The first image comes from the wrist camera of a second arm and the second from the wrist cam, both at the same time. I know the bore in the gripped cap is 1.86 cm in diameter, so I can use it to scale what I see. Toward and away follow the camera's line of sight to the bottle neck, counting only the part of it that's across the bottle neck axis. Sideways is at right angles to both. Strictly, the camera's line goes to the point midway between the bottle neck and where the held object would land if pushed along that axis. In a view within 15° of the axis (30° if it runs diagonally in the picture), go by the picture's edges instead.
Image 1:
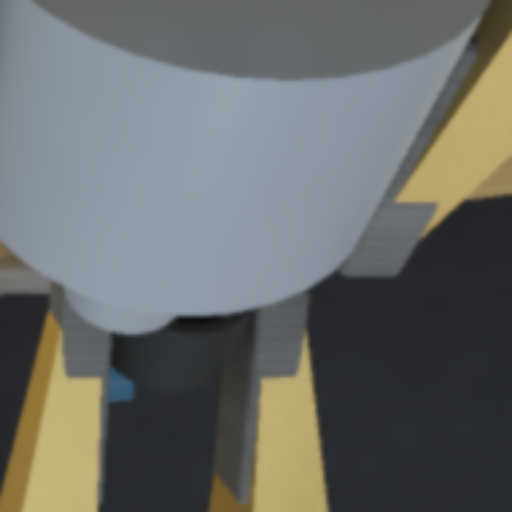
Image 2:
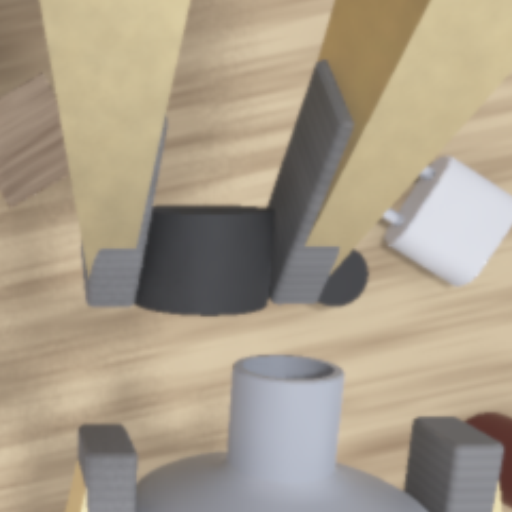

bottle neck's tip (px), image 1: [122, 287]
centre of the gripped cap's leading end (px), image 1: [184, 277]
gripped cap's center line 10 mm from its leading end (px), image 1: [170, 317]
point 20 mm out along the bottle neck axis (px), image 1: [99, 369]
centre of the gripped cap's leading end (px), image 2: [198, 303]
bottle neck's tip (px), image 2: [287, 367]
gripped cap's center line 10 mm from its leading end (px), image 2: [201, 242]
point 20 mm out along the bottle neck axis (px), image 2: [298, 240]
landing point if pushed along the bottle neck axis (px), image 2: [195, 354]
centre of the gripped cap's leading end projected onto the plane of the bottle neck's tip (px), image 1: [198, 238]
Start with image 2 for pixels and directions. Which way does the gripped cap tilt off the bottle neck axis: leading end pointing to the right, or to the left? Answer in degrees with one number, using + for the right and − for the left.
0
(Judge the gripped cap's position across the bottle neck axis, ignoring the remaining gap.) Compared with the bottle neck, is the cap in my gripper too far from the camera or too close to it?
It's too far from the camera.
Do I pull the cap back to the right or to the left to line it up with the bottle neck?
right
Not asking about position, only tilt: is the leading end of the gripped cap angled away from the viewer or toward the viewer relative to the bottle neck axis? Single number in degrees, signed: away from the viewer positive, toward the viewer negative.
0
